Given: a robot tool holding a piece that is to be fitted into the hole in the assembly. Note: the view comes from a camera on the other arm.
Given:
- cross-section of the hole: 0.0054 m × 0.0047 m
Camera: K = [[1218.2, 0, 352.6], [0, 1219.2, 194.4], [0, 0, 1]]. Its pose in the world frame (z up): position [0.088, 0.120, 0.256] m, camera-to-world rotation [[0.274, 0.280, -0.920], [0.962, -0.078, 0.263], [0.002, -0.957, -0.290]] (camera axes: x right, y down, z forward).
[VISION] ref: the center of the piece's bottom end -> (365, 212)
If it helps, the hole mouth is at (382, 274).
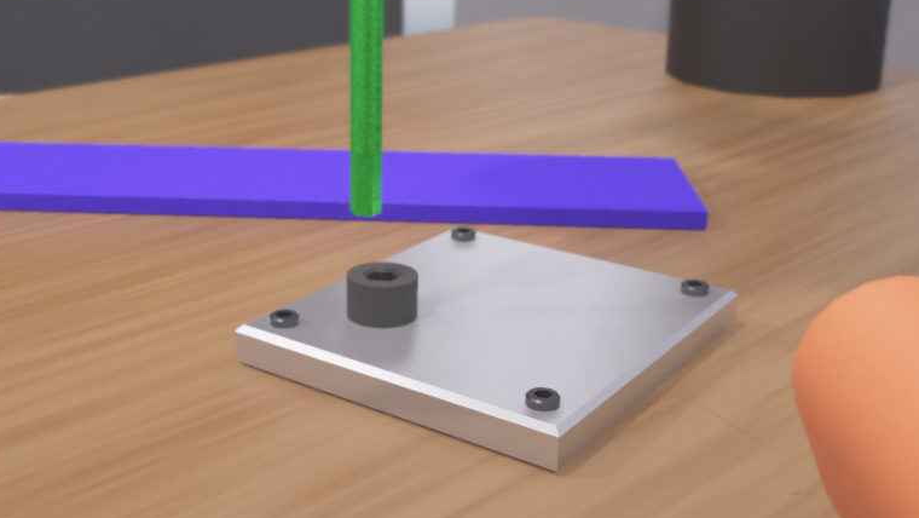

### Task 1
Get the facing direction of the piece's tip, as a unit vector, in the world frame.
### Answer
[0.00, 0.00, -1.00]
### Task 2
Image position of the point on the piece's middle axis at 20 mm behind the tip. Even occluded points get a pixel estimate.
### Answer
(366, 85)
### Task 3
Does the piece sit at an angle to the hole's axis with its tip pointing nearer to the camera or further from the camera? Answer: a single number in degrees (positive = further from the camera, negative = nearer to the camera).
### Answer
0
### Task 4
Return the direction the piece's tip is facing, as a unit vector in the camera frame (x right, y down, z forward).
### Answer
[0.00, 0.96, 0.29]
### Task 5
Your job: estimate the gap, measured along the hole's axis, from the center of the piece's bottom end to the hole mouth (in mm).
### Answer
10.8
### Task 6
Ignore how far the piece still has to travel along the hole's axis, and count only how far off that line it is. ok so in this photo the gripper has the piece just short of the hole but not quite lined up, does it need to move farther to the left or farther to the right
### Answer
farther to the right
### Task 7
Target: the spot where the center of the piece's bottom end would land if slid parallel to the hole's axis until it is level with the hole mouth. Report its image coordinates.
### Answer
(365, 278)
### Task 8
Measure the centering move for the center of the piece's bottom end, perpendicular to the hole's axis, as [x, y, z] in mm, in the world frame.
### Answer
[-1.0, 3.1, 0.0]
